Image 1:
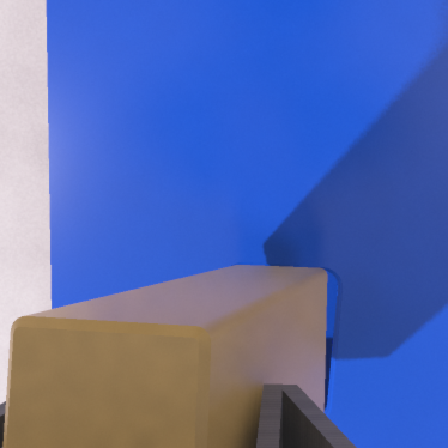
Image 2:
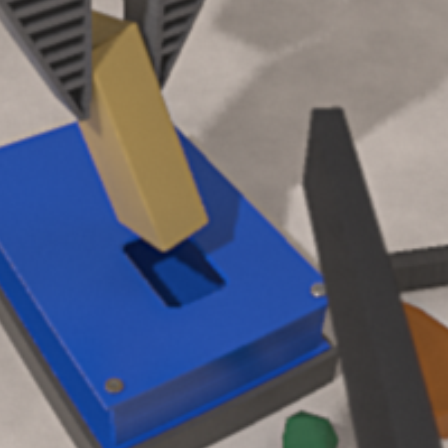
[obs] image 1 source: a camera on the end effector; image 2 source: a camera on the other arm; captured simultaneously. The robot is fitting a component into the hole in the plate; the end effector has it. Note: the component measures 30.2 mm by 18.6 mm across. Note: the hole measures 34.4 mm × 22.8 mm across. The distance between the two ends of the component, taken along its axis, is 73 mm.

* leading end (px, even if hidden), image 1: (277, 346)
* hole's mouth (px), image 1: (278, 345)
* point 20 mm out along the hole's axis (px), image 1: (274, 401)
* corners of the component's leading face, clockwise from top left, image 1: (236, 268), (323, 272), (319, 428), (231, 421)
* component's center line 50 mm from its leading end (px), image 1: (187, 424)
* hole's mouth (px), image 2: (173, 263)
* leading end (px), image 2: (163, 222)
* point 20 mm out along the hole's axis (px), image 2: (175, 220)
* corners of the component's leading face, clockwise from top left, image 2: (121, 221), (161, 195), (207, 223), (165, 251)
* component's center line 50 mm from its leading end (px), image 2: (112, 94)
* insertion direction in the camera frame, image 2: [0.00, 0.85, 0.53]
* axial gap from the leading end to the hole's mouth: 13.3 mm
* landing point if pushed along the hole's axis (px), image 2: (162, 250)
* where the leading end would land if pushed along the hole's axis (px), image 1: (279, 314)
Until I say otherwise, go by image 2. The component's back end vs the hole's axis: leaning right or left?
left
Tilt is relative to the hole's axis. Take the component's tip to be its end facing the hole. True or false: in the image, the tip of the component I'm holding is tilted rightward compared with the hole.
True
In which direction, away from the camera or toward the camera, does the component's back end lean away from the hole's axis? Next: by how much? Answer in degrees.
away, 9°
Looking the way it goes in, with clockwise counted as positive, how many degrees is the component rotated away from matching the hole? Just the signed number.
-4
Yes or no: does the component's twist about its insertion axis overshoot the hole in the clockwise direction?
No
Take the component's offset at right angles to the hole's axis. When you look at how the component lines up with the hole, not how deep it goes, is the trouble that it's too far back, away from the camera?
Yes
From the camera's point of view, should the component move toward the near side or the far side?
Toward the near side.
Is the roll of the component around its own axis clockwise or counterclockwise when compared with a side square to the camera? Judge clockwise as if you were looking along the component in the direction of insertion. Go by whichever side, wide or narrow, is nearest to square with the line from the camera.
counterclockwise
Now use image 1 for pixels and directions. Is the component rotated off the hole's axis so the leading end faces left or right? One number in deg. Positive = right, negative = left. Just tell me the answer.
11
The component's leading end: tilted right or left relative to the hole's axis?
right
